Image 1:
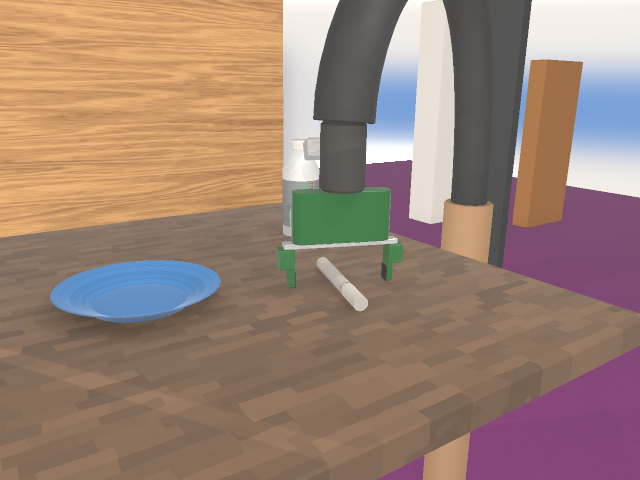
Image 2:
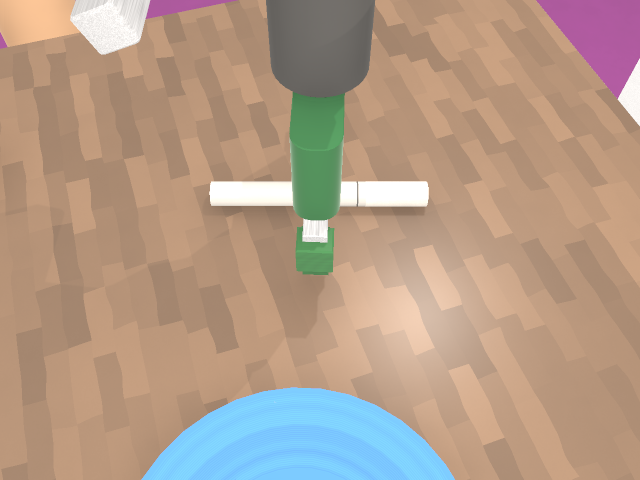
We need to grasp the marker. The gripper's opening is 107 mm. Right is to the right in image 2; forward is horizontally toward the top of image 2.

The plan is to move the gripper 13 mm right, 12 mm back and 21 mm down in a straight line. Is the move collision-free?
No
